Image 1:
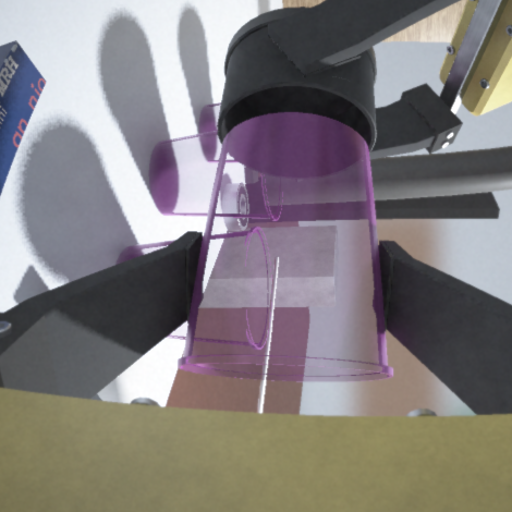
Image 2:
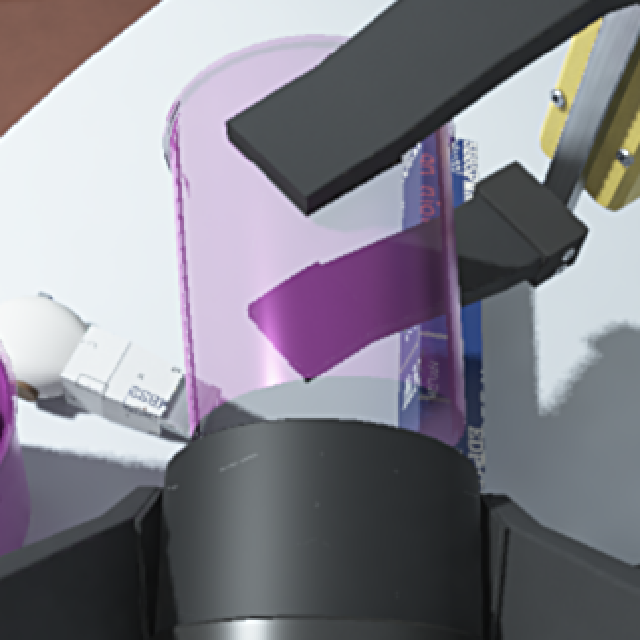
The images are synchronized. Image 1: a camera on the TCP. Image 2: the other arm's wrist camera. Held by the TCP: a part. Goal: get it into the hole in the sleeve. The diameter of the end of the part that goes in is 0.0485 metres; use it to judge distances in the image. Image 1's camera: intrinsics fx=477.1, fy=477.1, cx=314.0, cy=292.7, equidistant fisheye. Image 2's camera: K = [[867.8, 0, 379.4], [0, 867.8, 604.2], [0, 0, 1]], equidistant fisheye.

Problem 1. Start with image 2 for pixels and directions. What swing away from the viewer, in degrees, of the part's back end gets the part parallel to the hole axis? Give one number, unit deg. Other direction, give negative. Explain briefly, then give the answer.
Leading end at [328, 438]
30 mm back along its center line: [318, 295]
If it were straight, that would be at [332, 295]
The difference has a component of 0.0 px toward the viewer
At about 2.77 px/mm, that's 0.0 / 2.77 = 0.0 mm
Its back end leans asin(0.0 / 30) = 0° that way
Answer: 0
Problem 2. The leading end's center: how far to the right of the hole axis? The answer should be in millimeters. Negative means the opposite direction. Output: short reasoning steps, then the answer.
Leading end at [328, 438], hole at [322, 481]
Gap along the axis ≈ 8.1 mm
Pushed straight in, it lands at [327, 481]
Its miss has a component of 5.4 px to the right
Scale that way ≈ 5.75 px/mm
Offset = 5.4 / 5.75 = 0.9 mm
Answer: 0.9
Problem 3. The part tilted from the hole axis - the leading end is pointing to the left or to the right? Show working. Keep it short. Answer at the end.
Leading end at [328, 438]
30 mm back along its center line: [318, 295]
If it were straight, that would be at [332, 295]
The difference has a component of 13.6 px to the left
At about 5.26 px/mm, that's 13.6 / 5.26 = 2.6 mm
Its back end leans asin(2.6 / 30) = 5° that way, so its leading end points to the right
Answer: Right
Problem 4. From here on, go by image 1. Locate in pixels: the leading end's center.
[295, 154]
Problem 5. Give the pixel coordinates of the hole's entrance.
[296, 137]
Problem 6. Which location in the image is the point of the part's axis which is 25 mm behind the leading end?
[291, 224]
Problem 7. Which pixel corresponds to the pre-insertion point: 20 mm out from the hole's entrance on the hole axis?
[293, 186]
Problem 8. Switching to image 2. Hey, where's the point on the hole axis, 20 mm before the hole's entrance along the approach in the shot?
[324, 378]
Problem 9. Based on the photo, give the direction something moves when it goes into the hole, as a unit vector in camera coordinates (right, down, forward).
[0.00, 0.98, -0.21]
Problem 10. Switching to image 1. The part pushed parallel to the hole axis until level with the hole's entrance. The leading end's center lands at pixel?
[296, 135]
